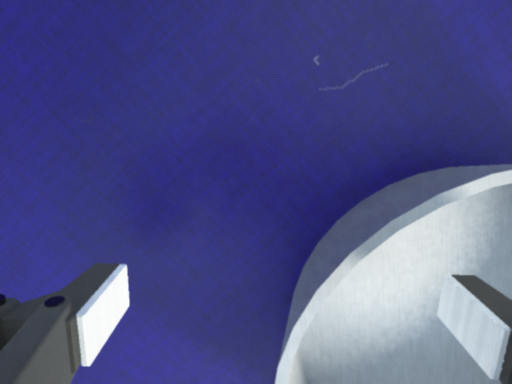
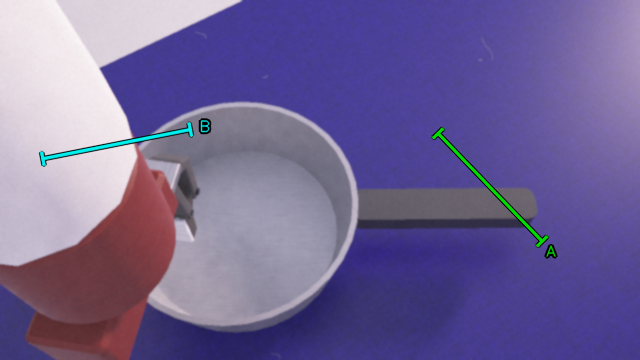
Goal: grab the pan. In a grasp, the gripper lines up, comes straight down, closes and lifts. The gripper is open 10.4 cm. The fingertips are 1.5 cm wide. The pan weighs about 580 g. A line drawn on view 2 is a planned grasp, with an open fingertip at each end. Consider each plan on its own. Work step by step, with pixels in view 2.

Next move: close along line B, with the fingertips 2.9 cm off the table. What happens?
Open fingertips: [42, 158] and [190, 129]
Way in: a finger hits the pan at [187, 114].
Answer: A finger hits the pan on the way in.

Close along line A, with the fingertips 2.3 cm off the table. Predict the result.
Open fingertips: [438, 133] and [542, 241]
Way in: clear.
The fingers overlap it by 1.9 cm from their tips.
Width at the pads: 2.9 cm
Once gripped, the pads press on it about 15° from head-on.
Weight: about 580 g
Center of mass: [250, 223], 17.7 cm horizontally from the middle of where it's gripped
That's more twist than the pads can resist.
Answer: It swings in the fingers, since they grip too far from its center of mass.
